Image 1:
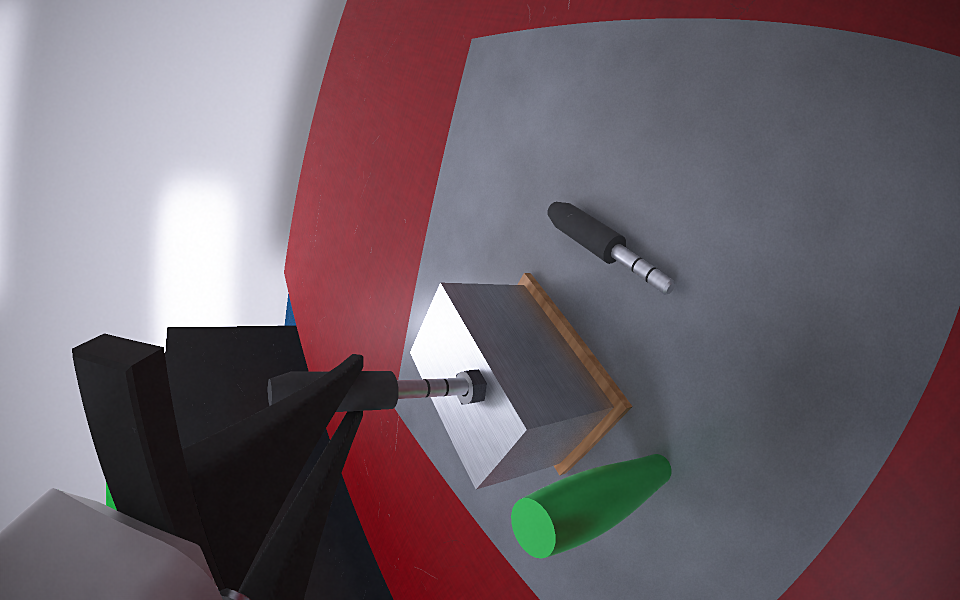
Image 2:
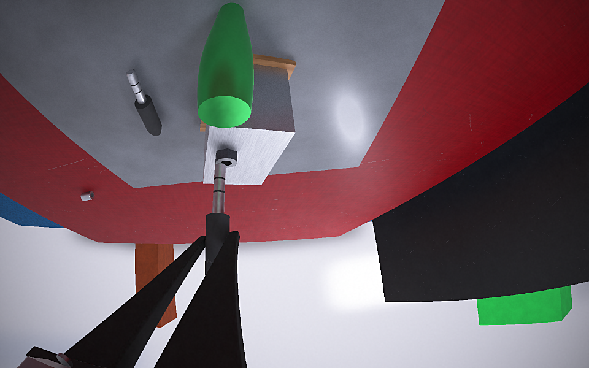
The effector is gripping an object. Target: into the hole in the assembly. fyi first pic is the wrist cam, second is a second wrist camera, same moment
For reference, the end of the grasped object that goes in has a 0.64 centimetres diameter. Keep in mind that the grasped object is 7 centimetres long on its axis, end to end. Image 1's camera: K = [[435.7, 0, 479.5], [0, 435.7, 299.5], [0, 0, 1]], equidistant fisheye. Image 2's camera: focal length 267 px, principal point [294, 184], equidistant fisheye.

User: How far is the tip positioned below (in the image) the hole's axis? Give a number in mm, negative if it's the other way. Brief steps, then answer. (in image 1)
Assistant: Tip at [465, 386], hole at [463, 387]
Gap along the axis ≈ 1.7 mm
Pushed straight in, it lands at [469, 385]
Its miss has a component of 1.7 px up in the image
Scale that way ≈ 2.68 px/mm
Offset = 1.7 / 2.68 = 0.6 mm
=> -0.6
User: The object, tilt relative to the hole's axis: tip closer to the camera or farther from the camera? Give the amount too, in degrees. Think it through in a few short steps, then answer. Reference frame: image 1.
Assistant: Tip at [465, 386]
50 mm back along its center line: [332, 391]
If it were straight, that would be at [331, 400]
The difference has a component of 1.2 px closer to the camera
At about 0.83 px/mm, that's 1.2 / 0.83 = 1.4 mm
Its back end leans asin(1.4 / 50) = 2° that way, so its tip points farther from the camera
=> 2° farther
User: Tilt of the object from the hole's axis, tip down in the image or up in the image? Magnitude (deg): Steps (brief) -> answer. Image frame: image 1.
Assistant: Tip at [465, 386]
50 mm back along its center line: [332, 391]
If it were straight, that would be at [331, 400]
The difference has a component of 8.2 px up in the image
At about 3.2 px/mm, that's 8.2 / 3.2 = 2.6 mm
Its back end leans asin(2.6 / 50) = 3° that way, so its tip points down in the image
=> 3° down
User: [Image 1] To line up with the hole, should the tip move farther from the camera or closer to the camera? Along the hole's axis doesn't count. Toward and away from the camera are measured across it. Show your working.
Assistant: Image 1: tip at [465, 386], hole at [463, 387]
Image 2: tip at [220, 164], hole at [226, 163]
Let g be the gap along the axis, d the offset away from image 1's camera, and s the offset downward in image 1
s ≈ -0.6 mm
In image 1 it looks -0.6 mm out along the axis: 0.84 g + 0.54 d = -0.6
In image 2 it looks -3.3 mm across the axis (right is positive): 0.75 d + 0.66 s = -3.3
Solving: g = 1.8 mm, d = -3.9 mm
=> farther
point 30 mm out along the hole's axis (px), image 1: [390, 396]
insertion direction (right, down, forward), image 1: [0.82, 0.00, 0.58]
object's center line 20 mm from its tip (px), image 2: [218, 198]
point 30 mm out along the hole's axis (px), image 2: [227, 213]
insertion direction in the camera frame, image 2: [-0.11, -0.93, 0.35]
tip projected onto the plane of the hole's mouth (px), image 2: [220, 161]
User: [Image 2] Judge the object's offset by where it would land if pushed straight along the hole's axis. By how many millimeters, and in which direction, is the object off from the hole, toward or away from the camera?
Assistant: 2.0 mm toward the camera
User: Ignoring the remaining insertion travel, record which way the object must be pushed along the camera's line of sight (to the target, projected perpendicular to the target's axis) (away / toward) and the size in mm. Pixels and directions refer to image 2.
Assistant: Away, 2.0 mm
